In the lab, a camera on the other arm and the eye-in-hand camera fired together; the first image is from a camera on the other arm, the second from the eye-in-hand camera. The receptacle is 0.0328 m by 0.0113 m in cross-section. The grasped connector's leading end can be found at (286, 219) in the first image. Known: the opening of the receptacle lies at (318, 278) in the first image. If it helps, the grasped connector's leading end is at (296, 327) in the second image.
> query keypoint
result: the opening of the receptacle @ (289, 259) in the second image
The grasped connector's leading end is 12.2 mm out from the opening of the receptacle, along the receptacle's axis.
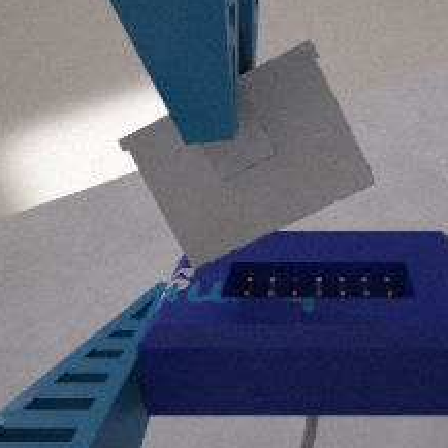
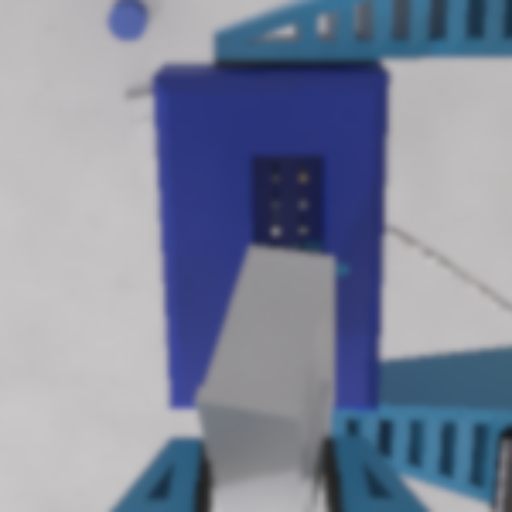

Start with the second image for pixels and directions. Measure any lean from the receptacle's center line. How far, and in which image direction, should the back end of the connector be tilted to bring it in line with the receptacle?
13.0° to the right
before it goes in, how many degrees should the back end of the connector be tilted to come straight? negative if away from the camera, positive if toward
+27.1°
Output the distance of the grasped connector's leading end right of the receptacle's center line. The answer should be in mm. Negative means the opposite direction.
0.7
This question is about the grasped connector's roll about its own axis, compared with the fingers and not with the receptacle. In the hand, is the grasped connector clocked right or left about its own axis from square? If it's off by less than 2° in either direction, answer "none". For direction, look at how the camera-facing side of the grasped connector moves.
Left
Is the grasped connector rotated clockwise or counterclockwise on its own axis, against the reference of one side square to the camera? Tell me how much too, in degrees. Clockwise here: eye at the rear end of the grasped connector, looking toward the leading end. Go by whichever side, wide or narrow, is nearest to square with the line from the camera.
10.2° counterclockwise
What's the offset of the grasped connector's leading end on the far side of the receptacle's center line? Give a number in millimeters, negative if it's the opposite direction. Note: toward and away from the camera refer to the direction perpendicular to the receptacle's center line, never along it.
5.4
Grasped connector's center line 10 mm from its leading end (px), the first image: (259, 166)
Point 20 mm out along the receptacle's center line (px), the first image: (318, 174)
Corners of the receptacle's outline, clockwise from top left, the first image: (232, 261), (405, 261), (416, 298), (220, 298)
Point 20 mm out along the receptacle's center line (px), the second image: (290, 316)
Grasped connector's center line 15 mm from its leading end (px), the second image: (273, 420)
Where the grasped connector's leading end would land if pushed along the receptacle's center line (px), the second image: (294, 292)
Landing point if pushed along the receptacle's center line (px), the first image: (288, 281)
